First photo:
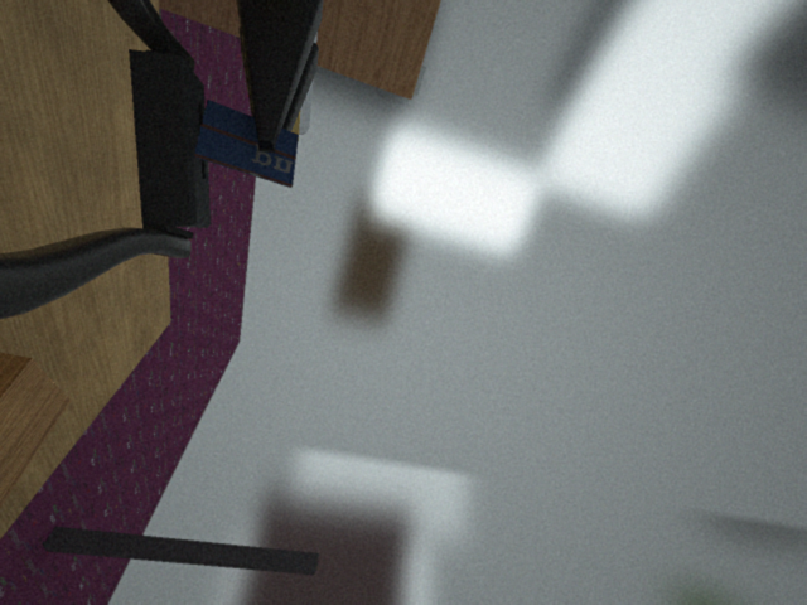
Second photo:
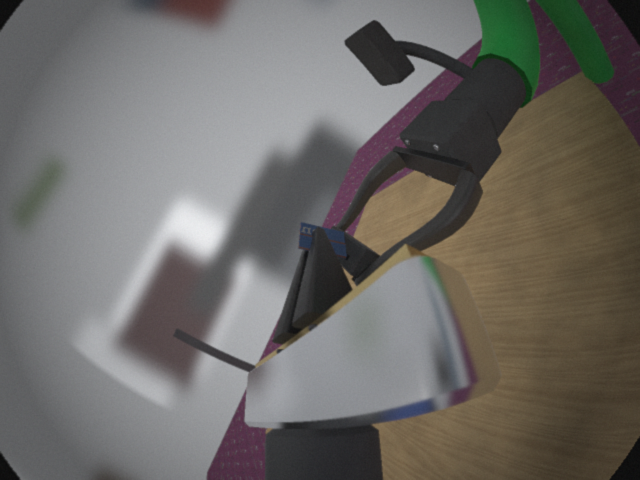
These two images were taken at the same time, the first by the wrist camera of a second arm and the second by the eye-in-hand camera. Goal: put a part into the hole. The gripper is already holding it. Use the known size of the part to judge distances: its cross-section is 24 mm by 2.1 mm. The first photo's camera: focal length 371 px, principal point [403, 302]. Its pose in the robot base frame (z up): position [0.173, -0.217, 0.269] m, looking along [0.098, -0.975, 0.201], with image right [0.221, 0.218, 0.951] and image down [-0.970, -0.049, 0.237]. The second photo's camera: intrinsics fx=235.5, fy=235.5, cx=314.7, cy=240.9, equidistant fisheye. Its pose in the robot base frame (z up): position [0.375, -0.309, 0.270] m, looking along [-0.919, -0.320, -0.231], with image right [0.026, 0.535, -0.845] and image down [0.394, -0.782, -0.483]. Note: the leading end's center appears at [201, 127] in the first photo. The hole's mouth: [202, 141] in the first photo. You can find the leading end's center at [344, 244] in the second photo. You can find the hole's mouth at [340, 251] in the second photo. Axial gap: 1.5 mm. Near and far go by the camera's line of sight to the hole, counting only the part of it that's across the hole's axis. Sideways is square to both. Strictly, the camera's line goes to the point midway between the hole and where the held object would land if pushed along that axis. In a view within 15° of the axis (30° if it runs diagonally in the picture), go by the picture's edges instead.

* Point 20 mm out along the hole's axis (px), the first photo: [261, 146]
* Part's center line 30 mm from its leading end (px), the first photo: [290, 158]
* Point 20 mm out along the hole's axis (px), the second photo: [317, 240]
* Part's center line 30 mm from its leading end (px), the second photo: [302, 235]
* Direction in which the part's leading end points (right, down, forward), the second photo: [0.96, 0.21, 0.19]
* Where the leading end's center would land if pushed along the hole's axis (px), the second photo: [346, 245]
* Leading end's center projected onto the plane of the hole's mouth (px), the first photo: [196, 126]
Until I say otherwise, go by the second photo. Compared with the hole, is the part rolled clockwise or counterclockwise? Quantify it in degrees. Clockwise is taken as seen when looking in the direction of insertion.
Clockwise, 29 deg
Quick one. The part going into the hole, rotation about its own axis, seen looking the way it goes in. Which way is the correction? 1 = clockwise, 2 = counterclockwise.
2
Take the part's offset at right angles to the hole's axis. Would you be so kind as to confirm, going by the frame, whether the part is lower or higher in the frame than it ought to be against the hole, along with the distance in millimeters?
Higher, 5.5 mm
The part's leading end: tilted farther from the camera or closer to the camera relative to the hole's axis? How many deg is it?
Closer, 15 deg
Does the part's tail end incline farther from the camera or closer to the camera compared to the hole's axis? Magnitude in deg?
Farther, 15 deg
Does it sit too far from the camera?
No.
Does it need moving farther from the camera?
Yes.
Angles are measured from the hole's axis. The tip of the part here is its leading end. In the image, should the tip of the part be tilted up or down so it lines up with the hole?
down
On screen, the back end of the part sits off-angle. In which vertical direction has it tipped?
Down
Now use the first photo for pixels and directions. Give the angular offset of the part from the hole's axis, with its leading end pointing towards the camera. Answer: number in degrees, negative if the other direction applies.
+11
